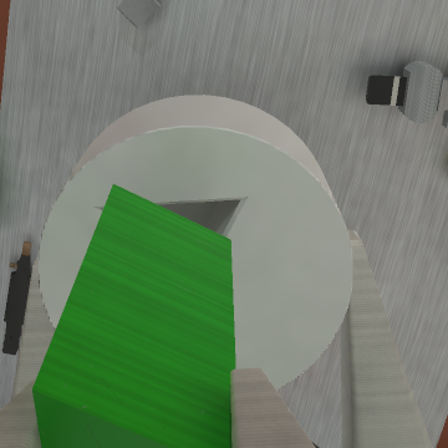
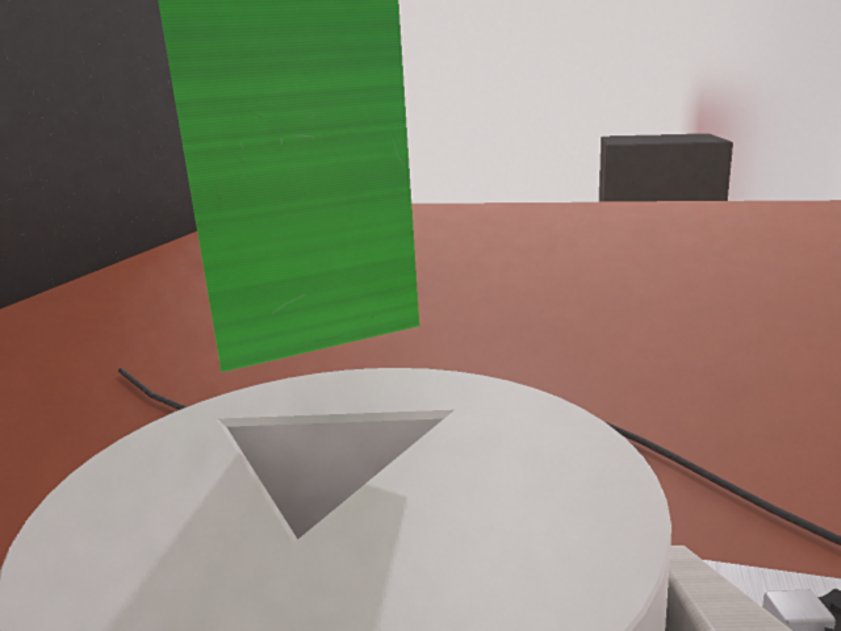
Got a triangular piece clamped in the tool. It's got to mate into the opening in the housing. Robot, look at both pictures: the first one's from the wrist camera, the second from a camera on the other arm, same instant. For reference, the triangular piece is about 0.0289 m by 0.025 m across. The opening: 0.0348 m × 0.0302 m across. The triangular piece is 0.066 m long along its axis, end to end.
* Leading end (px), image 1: (156, 242)
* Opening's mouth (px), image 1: (173, 243)
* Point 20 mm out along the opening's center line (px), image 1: (168, 282)
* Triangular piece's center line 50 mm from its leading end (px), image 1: (127, 393)
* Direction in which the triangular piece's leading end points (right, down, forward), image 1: [0.03, -0.33, 0.94]
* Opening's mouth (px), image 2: (324, 448)
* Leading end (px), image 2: (307, 330)
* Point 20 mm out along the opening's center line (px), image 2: (309, 316)
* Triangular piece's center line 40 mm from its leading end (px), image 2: (272, 40)
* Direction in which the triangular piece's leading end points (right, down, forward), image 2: [0.06, 0.94, 0.34]
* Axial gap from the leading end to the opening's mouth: 15 mm
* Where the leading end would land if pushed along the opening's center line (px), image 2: (317, 424)
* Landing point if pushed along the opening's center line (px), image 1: (161, 214)
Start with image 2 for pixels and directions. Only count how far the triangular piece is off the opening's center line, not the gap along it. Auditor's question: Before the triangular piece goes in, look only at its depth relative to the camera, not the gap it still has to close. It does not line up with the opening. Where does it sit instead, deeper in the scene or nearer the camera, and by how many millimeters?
Deeper in the scene, 8 mm
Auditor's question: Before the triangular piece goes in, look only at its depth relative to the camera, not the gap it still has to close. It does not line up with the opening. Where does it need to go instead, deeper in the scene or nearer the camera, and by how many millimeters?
Nearer the camera, 8 mm
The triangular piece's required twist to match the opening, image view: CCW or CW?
CCW
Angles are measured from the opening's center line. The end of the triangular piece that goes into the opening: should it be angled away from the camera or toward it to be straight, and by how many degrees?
Toward the camera, 2°
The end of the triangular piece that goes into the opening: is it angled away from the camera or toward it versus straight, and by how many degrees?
Away from the camera, 2°
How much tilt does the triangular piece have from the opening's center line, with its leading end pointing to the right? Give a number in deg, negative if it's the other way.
+1
